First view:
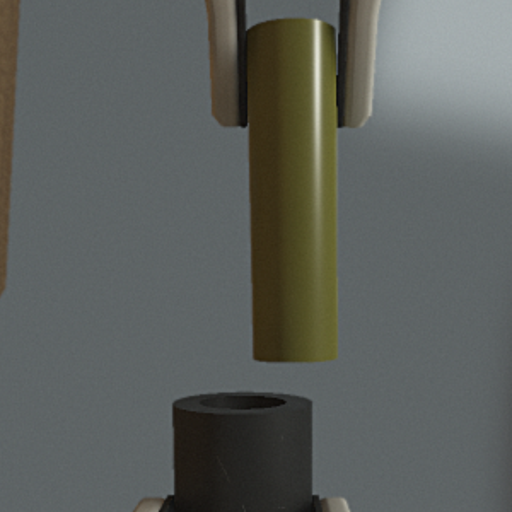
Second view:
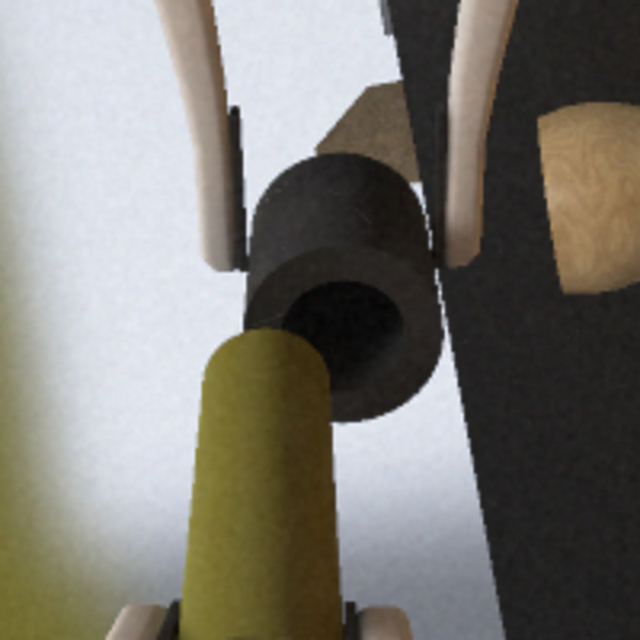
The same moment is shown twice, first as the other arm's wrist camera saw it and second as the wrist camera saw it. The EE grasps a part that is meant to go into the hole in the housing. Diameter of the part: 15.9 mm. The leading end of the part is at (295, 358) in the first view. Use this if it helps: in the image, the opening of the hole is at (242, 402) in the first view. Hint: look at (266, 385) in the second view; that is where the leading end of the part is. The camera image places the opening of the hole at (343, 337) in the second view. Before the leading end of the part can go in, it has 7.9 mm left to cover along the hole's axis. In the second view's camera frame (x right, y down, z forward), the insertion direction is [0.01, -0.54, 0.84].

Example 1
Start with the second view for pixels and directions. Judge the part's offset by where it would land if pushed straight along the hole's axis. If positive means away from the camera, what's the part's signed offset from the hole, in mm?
+2.5 mm
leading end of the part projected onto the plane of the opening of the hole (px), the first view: (295, 400)
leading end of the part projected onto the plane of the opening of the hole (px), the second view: (267, 354)
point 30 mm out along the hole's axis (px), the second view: (348, 466)
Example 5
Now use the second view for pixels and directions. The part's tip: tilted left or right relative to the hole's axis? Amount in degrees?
left, 1°
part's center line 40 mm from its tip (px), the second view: (262, 583)
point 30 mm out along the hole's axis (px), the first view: (241, 237)
